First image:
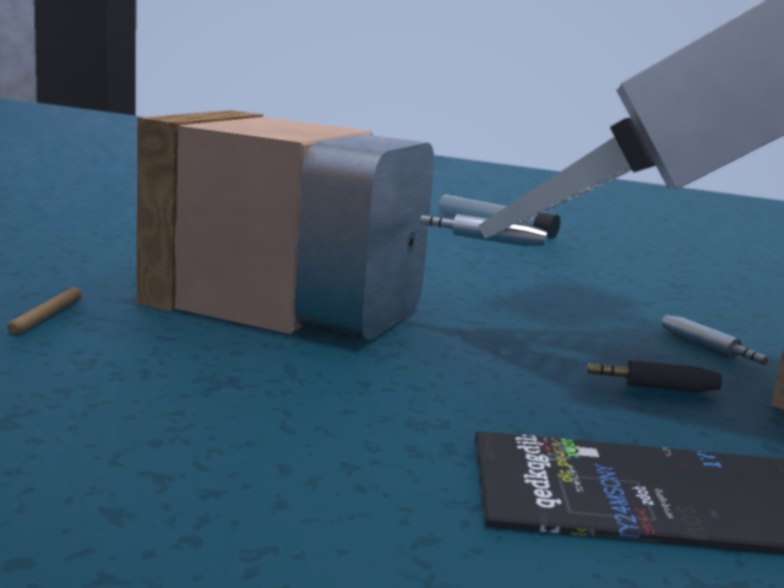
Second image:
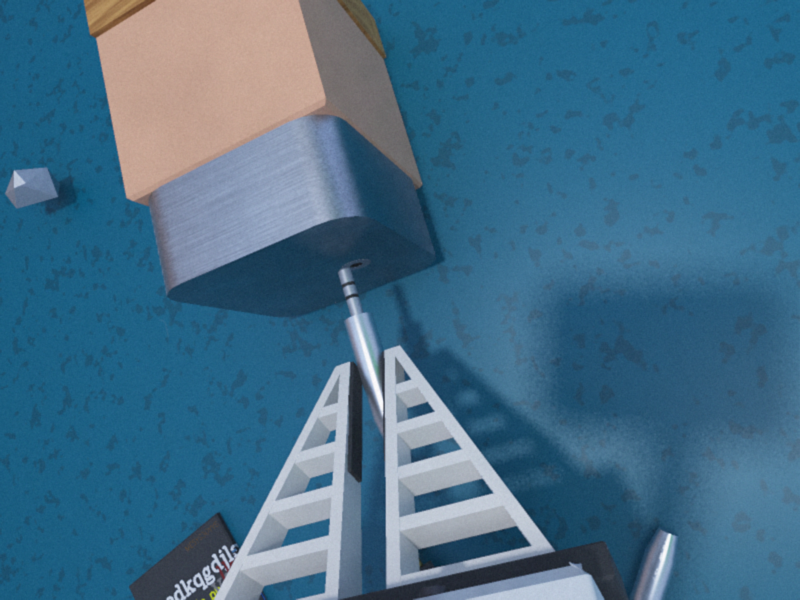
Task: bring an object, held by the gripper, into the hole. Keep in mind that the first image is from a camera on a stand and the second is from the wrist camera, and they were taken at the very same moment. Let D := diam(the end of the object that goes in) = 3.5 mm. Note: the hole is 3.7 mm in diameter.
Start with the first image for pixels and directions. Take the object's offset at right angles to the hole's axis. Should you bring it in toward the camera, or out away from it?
Out away from it

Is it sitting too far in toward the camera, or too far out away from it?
Too far in toward the camera

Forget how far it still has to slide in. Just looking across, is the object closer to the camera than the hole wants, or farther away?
closer

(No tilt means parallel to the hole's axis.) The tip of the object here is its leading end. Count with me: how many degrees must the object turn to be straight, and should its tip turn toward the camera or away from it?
2 degrees, away from the camera.

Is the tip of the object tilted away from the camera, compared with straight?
No

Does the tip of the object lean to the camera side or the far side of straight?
It leans to the camera side, by 2°.

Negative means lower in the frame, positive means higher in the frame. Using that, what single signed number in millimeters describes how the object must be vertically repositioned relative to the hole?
-9.2 mm

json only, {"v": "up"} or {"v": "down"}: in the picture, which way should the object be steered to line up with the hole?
{"v": "down"}
